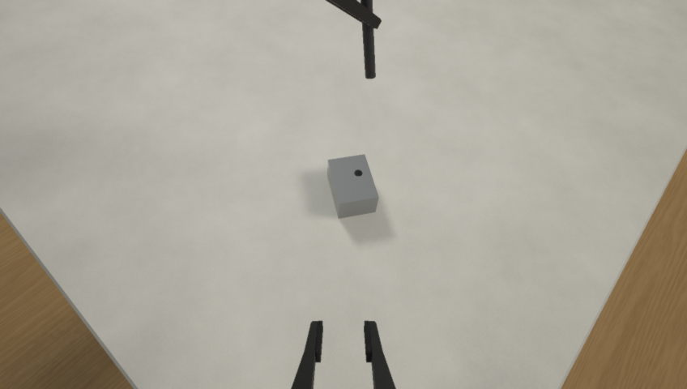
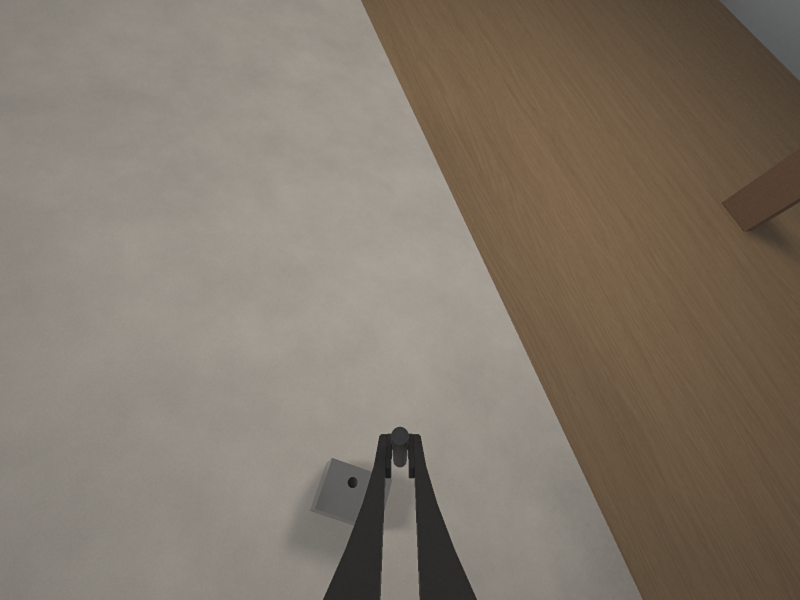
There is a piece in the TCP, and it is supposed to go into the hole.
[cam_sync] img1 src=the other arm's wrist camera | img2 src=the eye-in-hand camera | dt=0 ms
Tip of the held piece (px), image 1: (370, 76)
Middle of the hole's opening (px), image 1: (358, 173)
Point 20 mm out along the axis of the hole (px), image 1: (360, 154)
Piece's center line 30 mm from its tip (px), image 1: (367, 15)
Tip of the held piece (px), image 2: (400, 460)
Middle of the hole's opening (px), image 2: (352, 482)
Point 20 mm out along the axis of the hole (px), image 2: (361, 478)
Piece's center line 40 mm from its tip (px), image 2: (400, 437)
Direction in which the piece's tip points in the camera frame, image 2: [0.00, 0.51, 0.86]
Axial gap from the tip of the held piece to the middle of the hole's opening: 83.5 mm
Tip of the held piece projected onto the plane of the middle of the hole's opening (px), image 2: (352, 483)
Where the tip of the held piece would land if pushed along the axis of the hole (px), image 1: (357, 173)
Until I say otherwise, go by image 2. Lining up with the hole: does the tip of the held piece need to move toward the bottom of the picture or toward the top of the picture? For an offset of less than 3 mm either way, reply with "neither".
neither
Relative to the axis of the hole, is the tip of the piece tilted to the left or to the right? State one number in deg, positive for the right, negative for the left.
19
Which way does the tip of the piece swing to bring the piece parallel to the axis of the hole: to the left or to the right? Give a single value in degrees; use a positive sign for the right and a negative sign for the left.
-19
